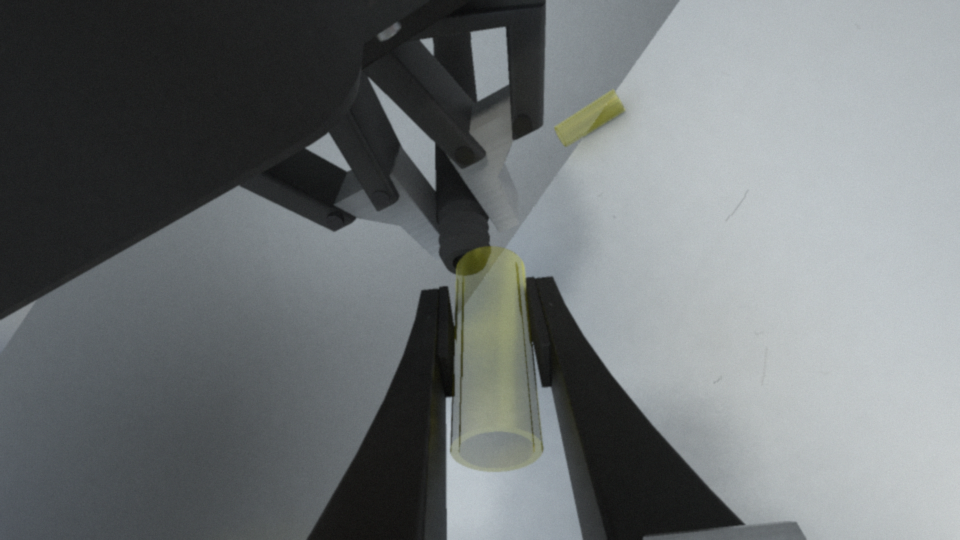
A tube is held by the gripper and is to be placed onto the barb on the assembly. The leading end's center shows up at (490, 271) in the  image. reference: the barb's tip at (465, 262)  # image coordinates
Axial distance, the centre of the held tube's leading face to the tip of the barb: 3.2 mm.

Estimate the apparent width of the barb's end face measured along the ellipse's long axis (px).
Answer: 42 px
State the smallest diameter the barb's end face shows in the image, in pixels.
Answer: 27 px
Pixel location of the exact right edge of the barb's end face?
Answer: (486, 261)
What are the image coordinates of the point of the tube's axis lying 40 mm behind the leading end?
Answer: (495, 416)
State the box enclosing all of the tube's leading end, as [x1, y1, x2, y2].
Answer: [456, 245, 524, 294]
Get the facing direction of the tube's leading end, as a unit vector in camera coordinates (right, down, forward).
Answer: [-0.01, -0.69, 0.72]
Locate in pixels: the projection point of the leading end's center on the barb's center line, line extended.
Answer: (466, 272)
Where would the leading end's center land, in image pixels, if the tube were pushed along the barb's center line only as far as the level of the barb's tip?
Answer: (489, 261)
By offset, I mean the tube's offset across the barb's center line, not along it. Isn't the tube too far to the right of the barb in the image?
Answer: Yes
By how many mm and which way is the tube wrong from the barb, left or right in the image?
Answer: 6 mm right
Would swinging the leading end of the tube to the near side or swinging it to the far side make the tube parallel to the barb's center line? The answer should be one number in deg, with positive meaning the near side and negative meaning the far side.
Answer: +7
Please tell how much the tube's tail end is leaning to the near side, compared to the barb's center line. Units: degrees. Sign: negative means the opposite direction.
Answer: +7
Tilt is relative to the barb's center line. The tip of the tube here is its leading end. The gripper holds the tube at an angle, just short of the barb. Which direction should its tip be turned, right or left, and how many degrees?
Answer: Left, 3 degrees
